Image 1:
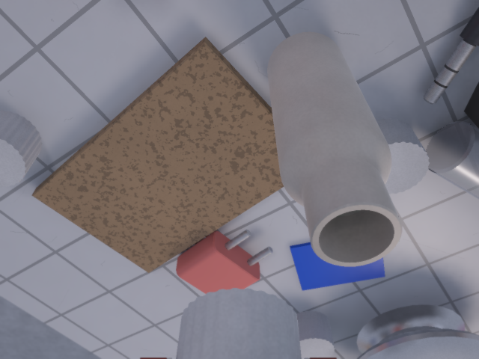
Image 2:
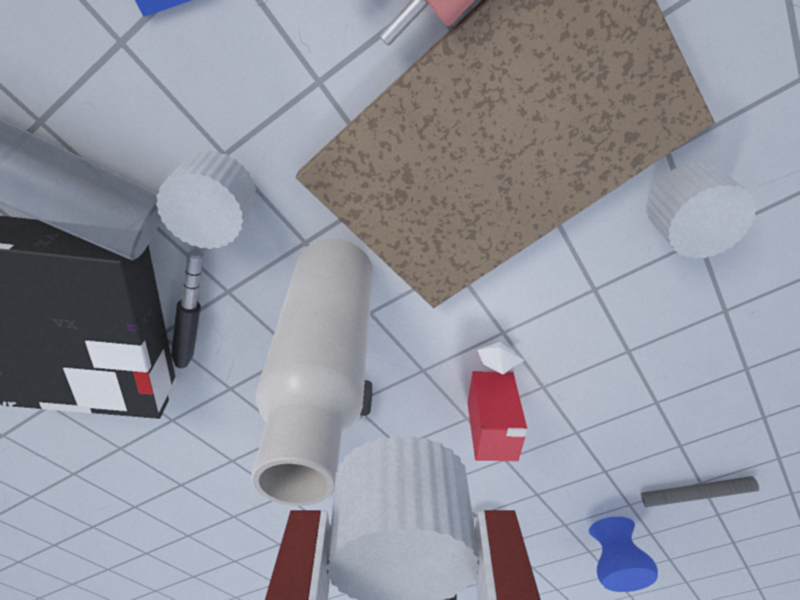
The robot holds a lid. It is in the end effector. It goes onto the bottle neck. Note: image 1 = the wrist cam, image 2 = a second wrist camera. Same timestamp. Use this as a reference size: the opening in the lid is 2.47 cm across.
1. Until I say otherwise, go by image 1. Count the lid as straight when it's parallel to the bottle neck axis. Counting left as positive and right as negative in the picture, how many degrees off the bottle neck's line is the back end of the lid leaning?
2°
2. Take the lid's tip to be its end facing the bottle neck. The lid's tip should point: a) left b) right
a
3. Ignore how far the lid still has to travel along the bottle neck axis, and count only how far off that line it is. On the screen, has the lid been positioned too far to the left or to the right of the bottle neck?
It has been positioned too far to the left.
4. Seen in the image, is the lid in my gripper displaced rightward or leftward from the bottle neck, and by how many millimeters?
Leftward, 32.6 mm
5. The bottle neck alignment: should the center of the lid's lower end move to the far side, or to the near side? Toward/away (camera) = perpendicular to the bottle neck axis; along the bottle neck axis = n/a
Near side
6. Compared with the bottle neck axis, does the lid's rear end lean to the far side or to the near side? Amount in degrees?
Far side, 2°
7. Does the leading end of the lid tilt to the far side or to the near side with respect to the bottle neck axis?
Near side
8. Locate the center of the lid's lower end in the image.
(239,322)
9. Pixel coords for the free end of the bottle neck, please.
(356,237)
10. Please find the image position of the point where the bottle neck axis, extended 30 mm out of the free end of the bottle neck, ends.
(389,346)
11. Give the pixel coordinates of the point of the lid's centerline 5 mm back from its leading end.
(239,340)
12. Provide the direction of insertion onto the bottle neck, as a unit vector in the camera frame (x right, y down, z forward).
[0.00, -0.60, 0.80]
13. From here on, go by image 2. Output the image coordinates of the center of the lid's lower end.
(401,479)
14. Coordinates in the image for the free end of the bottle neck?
(293,484)
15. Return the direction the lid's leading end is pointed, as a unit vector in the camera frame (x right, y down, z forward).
[-0.02, -0.56, 0.83]
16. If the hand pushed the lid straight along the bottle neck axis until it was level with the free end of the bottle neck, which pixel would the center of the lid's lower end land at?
(401,438)
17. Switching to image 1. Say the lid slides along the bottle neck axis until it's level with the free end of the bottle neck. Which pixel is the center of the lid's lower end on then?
(239,287)
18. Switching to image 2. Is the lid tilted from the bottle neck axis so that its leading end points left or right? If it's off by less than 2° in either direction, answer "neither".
neither
